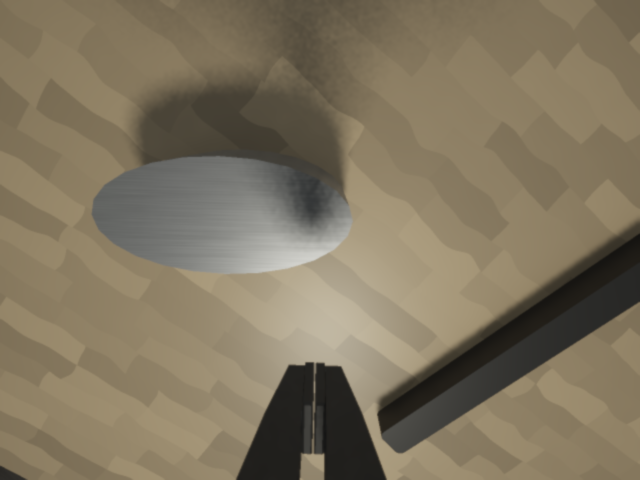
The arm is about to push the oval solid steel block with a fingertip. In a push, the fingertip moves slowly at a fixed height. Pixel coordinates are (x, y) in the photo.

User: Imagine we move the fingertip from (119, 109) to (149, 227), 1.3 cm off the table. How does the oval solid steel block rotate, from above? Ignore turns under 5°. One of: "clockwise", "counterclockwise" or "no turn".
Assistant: counterclockwise
